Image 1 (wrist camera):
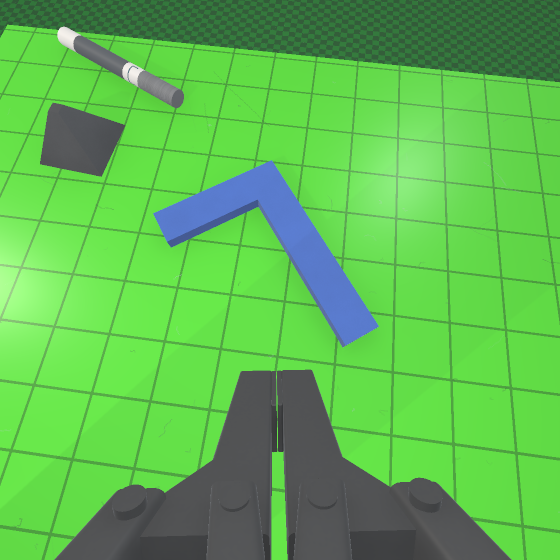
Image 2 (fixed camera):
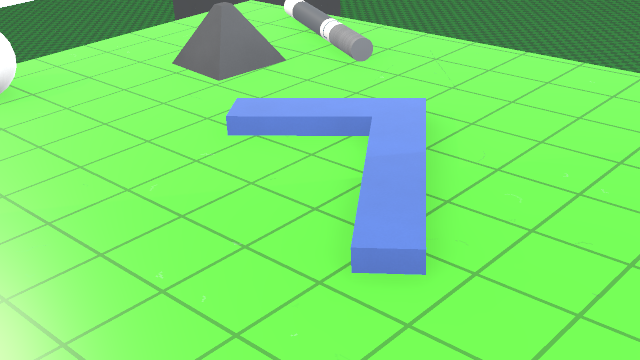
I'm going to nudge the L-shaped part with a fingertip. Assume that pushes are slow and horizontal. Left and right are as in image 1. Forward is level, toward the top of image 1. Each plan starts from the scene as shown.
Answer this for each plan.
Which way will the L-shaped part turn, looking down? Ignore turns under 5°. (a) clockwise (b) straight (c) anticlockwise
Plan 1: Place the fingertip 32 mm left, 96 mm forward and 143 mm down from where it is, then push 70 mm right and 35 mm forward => c
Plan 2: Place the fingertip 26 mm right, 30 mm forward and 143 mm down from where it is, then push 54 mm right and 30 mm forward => c
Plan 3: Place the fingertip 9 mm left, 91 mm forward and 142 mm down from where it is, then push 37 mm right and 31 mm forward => c
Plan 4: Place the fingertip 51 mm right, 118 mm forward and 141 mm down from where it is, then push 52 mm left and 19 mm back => a
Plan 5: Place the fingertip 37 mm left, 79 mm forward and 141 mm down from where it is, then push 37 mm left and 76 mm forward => a
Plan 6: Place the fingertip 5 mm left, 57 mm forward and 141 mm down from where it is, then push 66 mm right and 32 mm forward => c
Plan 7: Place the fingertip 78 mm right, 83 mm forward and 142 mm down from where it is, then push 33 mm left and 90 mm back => a
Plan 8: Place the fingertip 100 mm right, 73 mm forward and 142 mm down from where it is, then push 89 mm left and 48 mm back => a
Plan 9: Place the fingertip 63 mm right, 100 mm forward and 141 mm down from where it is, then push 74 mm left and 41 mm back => a
